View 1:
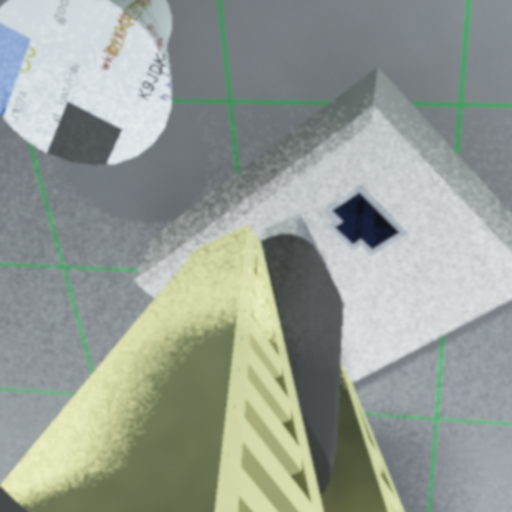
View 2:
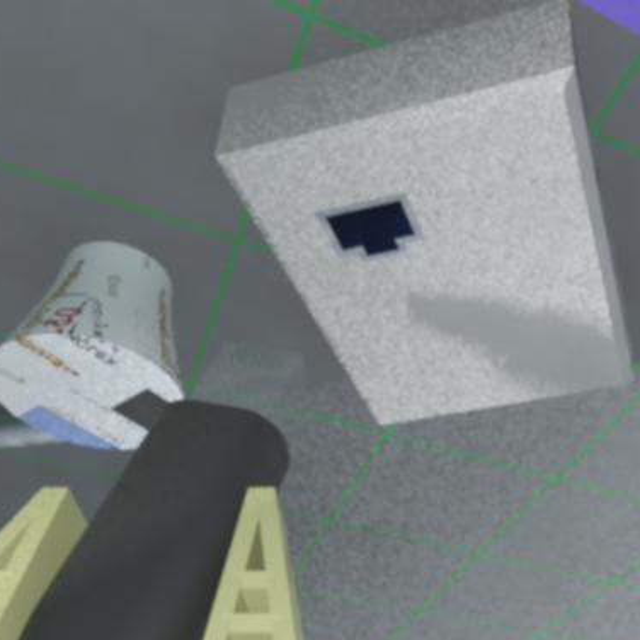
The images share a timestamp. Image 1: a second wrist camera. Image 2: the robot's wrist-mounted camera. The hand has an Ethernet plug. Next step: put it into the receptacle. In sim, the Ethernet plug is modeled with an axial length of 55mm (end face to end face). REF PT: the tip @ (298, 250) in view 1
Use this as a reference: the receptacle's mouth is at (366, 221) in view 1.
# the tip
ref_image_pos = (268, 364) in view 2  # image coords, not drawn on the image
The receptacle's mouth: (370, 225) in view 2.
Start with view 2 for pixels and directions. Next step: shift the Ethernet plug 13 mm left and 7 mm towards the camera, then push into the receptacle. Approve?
Not yet. That move goes the wrong way. Tilt the Ethernet plug's rear end 15.0° right and 6.8° away from the camera, pivoting on its tip. Twist it 14.6° counterclockwise, as seen from its rear end. Shift the Ethernet plug 13 mm right and 7 mm towards the camera. Then push it straight in.
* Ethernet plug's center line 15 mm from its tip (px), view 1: (290, 288)
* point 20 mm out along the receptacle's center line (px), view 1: (359, 289)
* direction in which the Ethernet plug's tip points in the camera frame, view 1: [0.10, -0.35, 0.93]
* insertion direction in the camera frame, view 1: [0.14, -0.60, 0.79]
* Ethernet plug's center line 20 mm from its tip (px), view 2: (212, 463)
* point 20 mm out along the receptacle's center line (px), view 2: (363, 326)
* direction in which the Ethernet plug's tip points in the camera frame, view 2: [0.23, -0.75, 0.62]
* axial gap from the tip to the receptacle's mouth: 23 mm
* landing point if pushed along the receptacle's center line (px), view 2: (284, 248)
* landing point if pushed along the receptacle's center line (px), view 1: (313, 173)
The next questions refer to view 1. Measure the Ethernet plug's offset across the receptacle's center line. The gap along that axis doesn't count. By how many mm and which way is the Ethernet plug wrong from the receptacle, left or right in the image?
11 mm left
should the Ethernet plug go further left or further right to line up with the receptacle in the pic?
further right
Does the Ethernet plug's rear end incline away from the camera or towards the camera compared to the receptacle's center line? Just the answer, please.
towards
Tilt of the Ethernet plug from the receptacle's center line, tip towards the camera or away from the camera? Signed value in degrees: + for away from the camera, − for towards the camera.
16.4
